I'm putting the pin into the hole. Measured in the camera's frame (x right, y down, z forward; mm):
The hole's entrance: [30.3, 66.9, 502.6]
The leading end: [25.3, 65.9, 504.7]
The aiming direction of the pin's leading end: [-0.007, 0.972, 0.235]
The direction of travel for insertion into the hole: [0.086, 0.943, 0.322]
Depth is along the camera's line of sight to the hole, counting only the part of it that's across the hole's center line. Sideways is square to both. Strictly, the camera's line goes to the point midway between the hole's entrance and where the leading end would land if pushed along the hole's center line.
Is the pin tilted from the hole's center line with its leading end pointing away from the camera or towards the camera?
towards
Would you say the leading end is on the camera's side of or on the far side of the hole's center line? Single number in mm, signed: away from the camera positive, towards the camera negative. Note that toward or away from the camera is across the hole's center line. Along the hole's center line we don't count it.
2
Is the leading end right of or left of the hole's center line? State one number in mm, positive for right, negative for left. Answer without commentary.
-5
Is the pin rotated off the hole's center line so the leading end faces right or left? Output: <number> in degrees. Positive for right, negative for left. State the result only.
-5.2
